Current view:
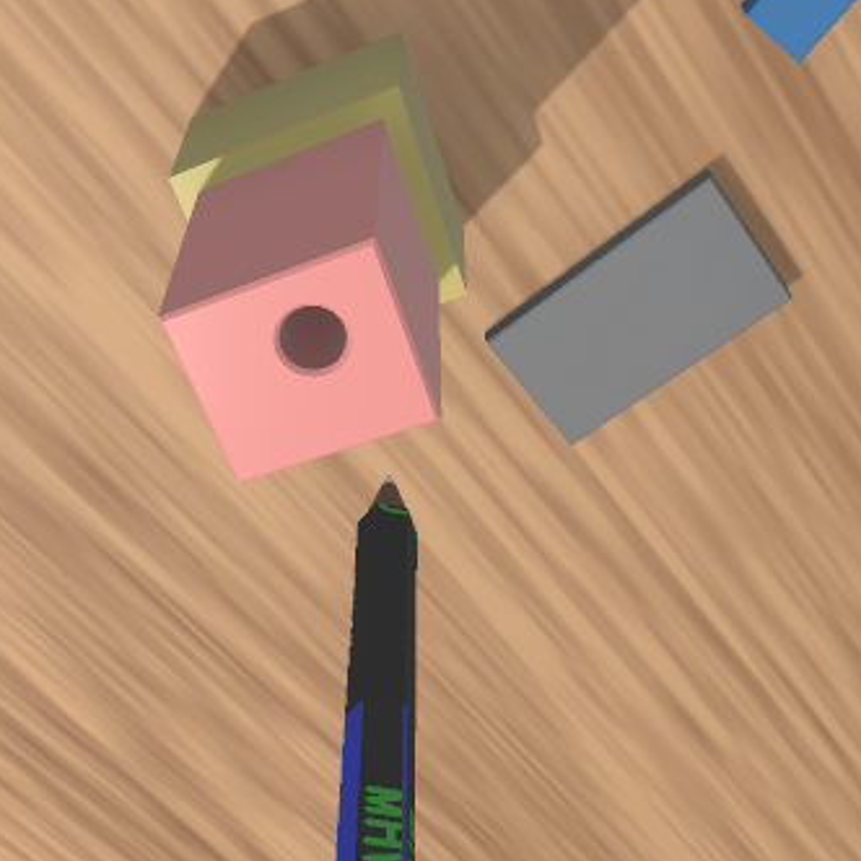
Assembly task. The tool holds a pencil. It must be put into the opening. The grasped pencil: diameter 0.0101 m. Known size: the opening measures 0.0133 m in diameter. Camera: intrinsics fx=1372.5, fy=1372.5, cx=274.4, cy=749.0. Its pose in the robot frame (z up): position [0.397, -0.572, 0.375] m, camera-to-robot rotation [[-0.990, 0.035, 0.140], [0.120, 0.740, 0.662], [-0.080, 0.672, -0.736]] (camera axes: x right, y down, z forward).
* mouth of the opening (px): (312, 340)
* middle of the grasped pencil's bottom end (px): (389, 477)
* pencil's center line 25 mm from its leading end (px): (386, 558)
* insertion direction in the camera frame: [0.08, -0.67, 0.74]
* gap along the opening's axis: 38.2 mm
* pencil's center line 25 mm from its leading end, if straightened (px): (386, 558)
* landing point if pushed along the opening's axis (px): (392, 375)
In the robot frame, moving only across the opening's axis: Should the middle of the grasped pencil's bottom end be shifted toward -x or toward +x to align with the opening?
+x
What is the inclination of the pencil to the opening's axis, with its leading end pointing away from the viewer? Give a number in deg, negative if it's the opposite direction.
0
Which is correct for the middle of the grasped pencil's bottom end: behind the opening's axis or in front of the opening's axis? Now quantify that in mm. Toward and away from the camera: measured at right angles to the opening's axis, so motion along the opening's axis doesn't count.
behind, 6.0 mm
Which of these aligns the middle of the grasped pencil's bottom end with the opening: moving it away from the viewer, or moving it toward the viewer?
toward
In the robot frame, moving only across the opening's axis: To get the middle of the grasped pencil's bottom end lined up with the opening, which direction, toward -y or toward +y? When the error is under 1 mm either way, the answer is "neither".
-y
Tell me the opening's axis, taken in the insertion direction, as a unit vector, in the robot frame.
[0.00, 0.00, -1.00]
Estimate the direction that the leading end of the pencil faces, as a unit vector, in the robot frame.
[0.00, 0.00, -1.00]
